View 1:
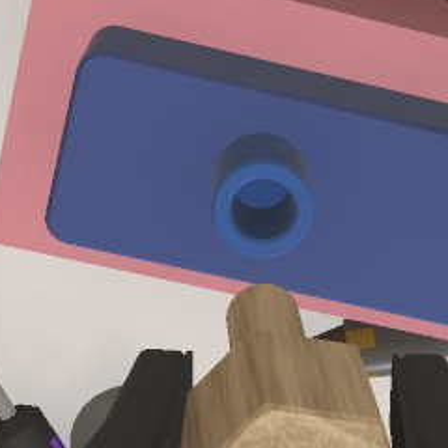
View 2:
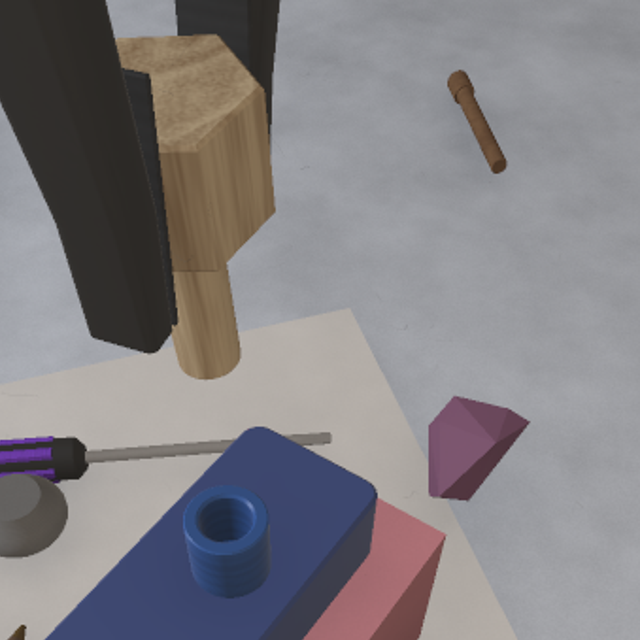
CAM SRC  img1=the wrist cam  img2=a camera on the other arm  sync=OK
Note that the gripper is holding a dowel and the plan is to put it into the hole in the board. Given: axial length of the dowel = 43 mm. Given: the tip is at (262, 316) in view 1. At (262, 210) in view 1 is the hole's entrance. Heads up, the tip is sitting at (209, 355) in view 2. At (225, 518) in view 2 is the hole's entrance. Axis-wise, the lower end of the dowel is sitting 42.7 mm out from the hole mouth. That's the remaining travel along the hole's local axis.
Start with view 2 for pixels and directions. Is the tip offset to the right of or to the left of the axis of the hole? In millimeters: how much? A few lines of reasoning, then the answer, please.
Tip at (209, 355), hole at (225, 518)
Gap along the axis ≈ 42.7 mm
Pushed straight in, it lands at (227, 514)
Its miss has a component of 2.5 px to the right
Scale that way ≈ 5.0 px/mm
Offset = 2.5 / 5.0 = 0.5 mm
So: Right, 0.5 mm

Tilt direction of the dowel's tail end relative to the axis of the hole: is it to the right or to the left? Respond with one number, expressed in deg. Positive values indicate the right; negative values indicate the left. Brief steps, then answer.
Tip at (209, 355)
30 mm back along its center line: (175, 190)
If it were straight, that would be at (189, 182)
The difference has a component of 14.7 px to the left
At about 7.82 px/mm, that's 14.7 / 7.82 = 1.9 mm
Its tail end leans asin(1.9 / 30) = 4° that way, so its tip points to the right
So: -4

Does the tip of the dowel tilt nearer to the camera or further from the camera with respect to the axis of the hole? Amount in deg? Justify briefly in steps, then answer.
Tip at (209, 355)
30 mm back along its center line: (175, 190)
If it were straight, that would be at (189, 182)
The difference has a component of 6.1 px nearer to the camera
At about 4.7 px/mm, that's 6.1 / 4.7 = 1.3 mm
Its tail end leans asin(1.3 / 30) = 2° that way, so its tip points further from the camera
So: Further, 2 degrees
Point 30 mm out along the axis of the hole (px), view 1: (267, 280)
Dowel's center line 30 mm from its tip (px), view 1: (286, 435)
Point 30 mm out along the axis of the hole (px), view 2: (213, 415)
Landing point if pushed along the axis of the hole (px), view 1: (257, 210)

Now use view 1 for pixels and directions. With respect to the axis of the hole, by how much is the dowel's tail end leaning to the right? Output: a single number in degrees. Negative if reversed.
+4

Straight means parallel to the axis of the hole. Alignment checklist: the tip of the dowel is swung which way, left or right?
left
